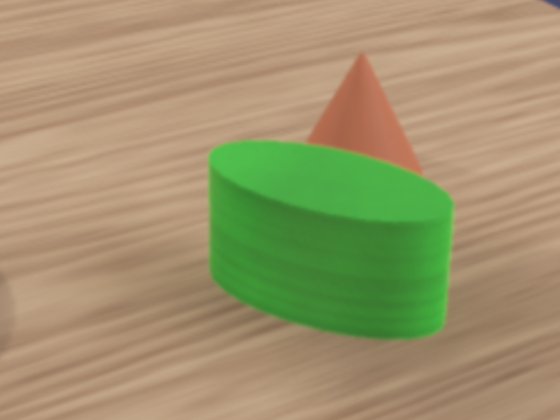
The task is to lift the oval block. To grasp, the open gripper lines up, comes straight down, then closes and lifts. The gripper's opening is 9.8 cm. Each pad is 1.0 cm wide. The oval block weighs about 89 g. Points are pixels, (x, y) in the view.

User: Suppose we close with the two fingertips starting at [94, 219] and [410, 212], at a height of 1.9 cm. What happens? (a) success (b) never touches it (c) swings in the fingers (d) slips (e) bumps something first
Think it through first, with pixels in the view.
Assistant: Way in: clear.
The fingers overlap it by 2.1 cm from their tips.
They meet a corner or a slope.
That's too steep for friction to hold.
Answer: d
